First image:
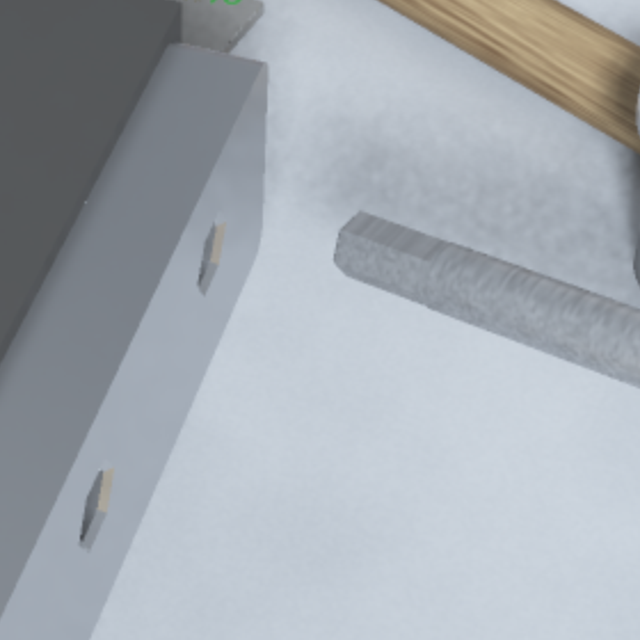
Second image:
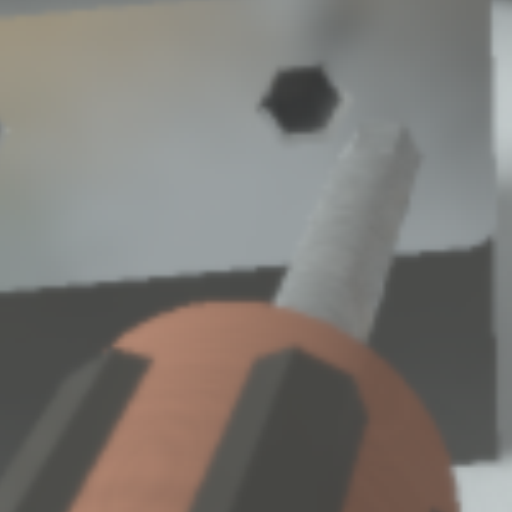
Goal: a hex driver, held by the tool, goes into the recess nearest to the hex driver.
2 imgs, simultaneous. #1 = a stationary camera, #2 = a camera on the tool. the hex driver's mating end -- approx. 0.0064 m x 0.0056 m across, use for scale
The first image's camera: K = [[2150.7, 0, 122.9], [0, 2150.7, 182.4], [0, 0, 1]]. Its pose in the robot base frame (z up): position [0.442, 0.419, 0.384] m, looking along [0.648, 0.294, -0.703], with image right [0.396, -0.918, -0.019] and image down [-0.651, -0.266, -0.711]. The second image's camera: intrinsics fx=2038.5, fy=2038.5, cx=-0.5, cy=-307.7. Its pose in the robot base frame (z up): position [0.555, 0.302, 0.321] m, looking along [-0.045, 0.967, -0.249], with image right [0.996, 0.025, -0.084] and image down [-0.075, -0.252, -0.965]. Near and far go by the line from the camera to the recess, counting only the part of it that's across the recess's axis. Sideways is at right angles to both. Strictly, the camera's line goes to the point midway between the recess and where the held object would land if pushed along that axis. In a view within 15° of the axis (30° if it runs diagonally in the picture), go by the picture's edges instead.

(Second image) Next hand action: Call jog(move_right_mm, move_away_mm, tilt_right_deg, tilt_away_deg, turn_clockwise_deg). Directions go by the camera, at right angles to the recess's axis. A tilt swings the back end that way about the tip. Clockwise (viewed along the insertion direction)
jog(-4.6, -0.4, 13, 16, -4)
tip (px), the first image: [349, 242]
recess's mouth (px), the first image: [212, 253]
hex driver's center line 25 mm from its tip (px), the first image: [589, 330]
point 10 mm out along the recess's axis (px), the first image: [315, 278]
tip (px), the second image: [383, 152]
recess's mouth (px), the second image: [304, 105]
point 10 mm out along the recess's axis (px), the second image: [325, 157]
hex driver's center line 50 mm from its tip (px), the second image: [290, 401]
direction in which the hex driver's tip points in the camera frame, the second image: [0.29, -0.08, 0.95]
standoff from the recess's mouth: 12.0 mm
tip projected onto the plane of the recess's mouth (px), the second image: [354, 89]
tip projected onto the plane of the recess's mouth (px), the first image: [227, 212]
